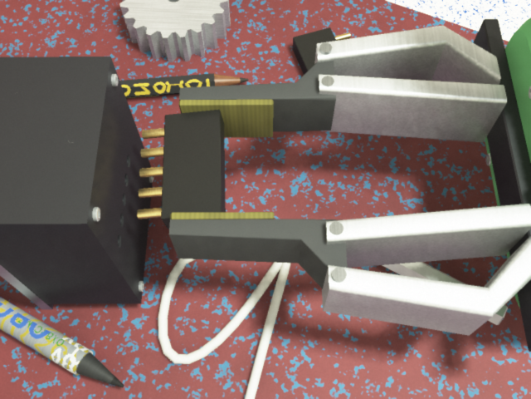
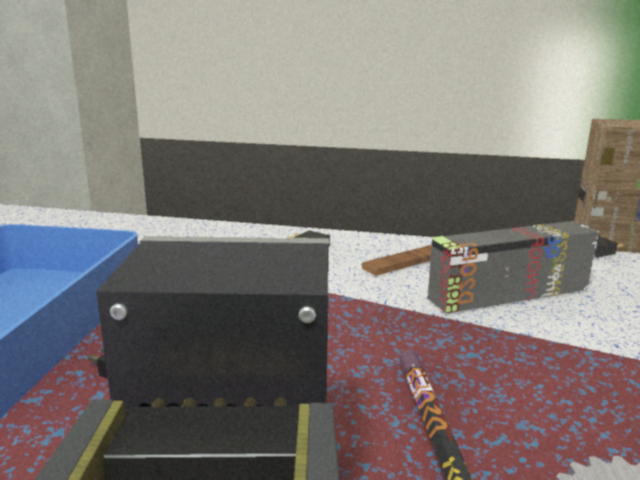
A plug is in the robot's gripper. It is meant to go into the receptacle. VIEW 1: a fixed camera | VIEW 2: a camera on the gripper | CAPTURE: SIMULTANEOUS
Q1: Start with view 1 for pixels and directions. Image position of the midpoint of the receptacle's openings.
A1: (124, 199)
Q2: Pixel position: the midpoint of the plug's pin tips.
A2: (140, 173)
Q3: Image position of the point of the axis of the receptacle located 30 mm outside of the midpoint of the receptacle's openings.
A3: (207, 199)
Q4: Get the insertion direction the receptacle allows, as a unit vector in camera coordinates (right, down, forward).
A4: [-1.00, 0.01, 0.01]
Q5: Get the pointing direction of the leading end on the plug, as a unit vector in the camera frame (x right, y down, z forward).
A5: [-0.99, 0.09, 0.08]
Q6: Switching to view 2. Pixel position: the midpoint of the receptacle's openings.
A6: (202, 410)
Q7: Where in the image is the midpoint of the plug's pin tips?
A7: (220, 403)
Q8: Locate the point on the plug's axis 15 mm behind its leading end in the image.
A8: (211, 435)
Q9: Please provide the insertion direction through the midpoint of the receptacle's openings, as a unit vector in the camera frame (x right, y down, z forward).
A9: [0.01, -0.33, 0.94]
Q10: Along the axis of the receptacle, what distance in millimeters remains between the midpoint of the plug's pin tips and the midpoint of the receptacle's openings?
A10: 6.9 mm
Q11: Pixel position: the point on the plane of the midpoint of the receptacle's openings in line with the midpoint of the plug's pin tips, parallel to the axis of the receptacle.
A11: (224, 387)
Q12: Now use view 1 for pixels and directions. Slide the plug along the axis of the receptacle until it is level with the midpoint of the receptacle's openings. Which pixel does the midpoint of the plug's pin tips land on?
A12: (121, 173)
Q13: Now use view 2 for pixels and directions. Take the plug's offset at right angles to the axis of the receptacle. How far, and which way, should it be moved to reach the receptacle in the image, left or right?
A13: 4.0 mm left
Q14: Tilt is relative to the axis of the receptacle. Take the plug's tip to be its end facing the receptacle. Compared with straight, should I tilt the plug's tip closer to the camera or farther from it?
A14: Closer to the camera.
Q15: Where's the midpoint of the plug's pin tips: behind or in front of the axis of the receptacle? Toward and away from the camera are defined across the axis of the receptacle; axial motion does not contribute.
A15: in front
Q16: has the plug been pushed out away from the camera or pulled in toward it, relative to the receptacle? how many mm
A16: pulled in toward the camera, 9.2 mm
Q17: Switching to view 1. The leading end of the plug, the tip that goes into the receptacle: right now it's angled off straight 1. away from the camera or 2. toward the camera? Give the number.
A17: 1
